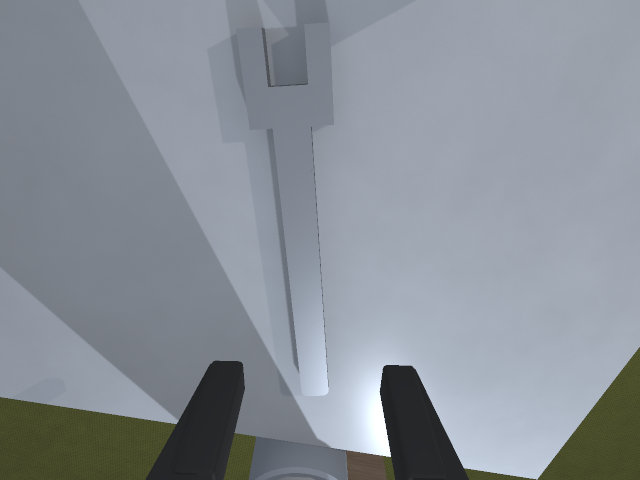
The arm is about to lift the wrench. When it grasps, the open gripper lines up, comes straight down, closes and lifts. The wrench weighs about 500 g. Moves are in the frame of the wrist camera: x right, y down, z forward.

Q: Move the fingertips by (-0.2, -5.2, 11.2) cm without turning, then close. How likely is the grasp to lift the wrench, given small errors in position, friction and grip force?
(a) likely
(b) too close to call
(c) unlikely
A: a
